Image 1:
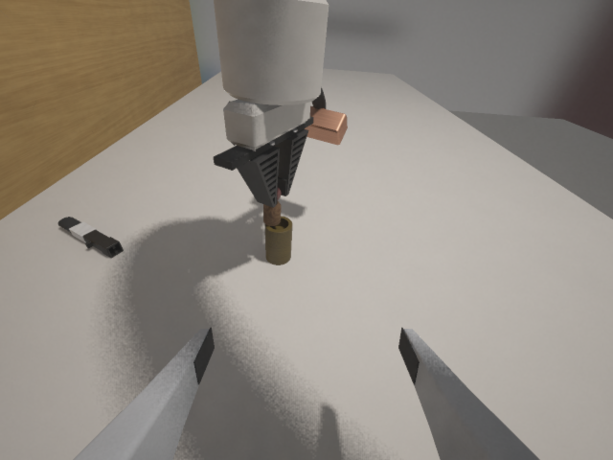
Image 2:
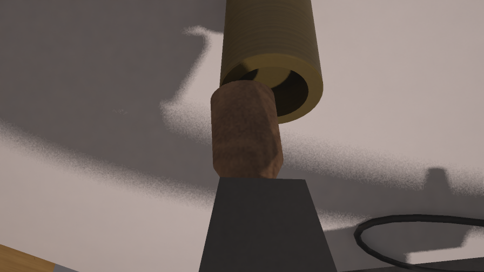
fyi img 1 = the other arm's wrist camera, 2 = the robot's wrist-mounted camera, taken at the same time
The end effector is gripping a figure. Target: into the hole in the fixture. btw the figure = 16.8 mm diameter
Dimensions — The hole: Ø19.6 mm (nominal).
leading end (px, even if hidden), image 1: (271, 220)
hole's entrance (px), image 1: (278, 223)
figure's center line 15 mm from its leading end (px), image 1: (272, 209)
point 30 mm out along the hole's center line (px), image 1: (278, 197)
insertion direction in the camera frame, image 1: [-0.07, 0.78, 0.62]
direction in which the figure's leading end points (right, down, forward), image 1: [-0.11, 0.68, 0.72]
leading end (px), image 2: (242, 98)
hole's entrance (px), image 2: (270, 94)
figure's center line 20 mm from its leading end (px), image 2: (248, 167)
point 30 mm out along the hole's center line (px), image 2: (274, 197)
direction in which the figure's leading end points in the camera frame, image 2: [-0.08, -0.86, 0.50]
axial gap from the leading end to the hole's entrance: 1 mm
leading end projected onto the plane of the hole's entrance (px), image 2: (242, 95)
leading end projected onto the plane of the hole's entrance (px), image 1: (271, 221)
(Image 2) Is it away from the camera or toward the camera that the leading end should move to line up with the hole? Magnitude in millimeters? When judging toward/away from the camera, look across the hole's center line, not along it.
0 mm
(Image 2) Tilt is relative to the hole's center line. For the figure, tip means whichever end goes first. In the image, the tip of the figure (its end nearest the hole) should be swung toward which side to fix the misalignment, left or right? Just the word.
right
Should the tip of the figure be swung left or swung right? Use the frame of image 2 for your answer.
It should be swung right.
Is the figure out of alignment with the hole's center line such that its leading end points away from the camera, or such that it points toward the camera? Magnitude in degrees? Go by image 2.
toward, 6 degrees
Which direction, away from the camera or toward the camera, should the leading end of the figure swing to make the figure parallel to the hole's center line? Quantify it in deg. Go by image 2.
away, 6 degrees
